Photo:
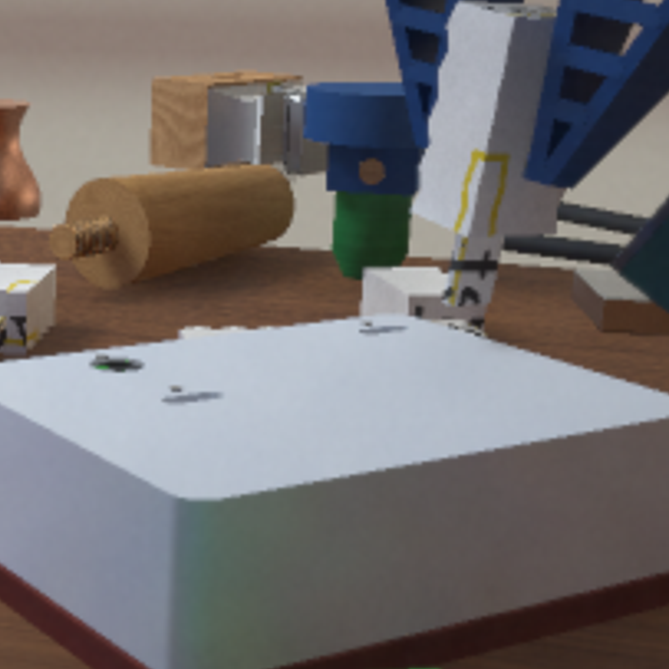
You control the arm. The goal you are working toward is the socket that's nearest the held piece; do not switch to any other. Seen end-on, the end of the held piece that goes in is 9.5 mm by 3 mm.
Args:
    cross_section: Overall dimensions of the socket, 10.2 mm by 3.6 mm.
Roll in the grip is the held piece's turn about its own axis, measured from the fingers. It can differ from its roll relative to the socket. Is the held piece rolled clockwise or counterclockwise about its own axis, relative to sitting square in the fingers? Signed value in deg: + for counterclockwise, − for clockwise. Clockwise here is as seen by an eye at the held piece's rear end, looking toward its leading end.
-13
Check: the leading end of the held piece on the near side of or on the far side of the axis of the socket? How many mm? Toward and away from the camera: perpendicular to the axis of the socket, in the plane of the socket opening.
Hard to tell from this view: probably between 9 mm to the near side and 2 mm to the far side. I'd look again from closer, or from another side.
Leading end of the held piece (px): (465, 302)
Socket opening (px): (383, 329)
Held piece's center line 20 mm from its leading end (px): (491, 186)
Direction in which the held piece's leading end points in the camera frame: [-0.11, 0.91, 0.39]
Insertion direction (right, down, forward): [-0.02, 0.95, 0.31]
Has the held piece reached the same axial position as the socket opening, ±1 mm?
No
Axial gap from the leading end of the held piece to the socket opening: 6 mm
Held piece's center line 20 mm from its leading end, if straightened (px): (477, 183)
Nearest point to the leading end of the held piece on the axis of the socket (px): (386, 295)
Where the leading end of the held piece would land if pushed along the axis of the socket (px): (462, 337)
